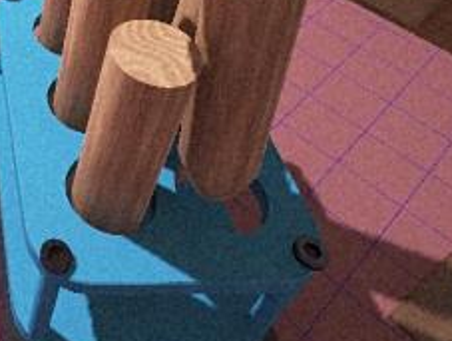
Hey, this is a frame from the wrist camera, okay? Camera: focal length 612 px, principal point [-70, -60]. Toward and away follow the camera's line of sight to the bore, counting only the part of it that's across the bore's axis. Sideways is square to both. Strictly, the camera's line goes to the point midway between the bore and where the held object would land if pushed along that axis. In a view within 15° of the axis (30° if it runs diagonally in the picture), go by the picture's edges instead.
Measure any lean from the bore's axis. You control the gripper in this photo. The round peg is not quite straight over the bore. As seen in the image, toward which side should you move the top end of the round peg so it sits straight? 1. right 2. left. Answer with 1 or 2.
1
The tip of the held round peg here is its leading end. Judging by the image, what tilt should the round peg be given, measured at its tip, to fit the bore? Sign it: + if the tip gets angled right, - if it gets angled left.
-8°
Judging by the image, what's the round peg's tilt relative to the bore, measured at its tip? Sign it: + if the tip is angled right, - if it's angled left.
8°
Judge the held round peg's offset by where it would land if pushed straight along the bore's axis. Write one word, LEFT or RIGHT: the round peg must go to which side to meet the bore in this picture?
RIGHT
